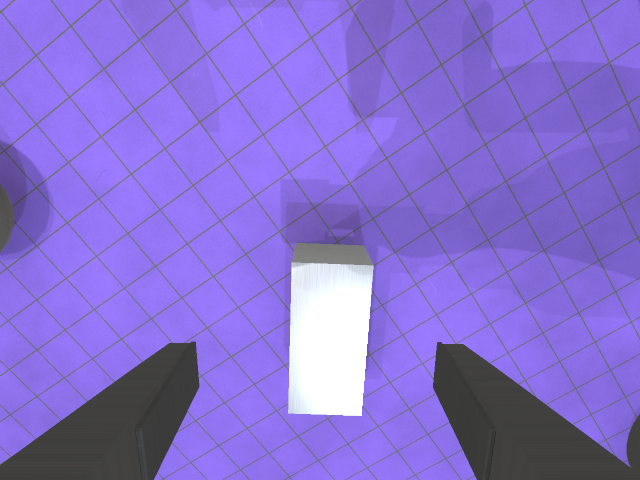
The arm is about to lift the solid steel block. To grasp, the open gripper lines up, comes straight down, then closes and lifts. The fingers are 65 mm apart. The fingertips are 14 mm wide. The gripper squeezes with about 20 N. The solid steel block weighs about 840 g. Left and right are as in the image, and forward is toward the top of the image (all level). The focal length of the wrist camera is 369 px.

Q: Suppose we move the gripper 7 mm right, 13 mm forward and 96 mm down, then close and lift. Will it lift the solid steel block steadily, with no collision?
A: No

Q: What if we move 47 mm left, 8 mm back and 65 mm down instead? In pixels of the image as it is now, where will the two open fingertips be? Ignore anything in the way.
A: (140, 297) and (285, 298)

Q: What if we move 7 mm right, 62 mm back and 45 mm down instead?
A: (258, 429) and (407, 429)
